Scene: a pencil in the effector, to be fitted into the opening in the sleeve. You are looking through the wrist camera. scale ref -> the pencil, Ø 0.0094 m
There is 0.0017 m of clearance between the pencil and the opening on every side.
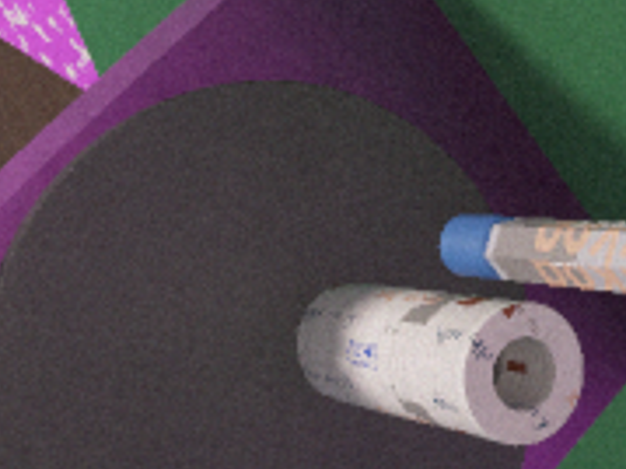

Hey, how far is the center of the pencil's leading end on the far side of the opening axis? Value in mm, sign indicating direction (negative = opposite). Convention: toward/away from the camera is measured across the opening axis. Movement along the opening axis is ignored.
-24
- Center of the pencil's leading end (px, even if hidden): [462, 244]
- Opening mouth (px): [524, 374]
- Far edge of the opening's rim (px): [555, 377]
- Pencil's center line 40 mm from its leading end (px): [617, 256]
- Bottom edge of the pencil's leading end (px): [459, 268]
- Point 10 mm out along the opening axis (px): [558, 380]
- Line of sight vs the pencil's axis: 31°
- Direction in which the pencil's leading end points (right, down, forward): [-0.63, -0.05, 0.77]
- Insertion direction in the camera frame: [-0.64, -0.04, 0.77]
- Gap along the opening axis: 14 mm
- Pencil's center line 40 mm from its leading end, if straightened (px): [619, 254]
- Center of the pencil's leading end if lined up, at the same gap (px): [570, 382]
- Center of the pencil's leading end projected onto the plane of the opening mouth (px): [419, 242]
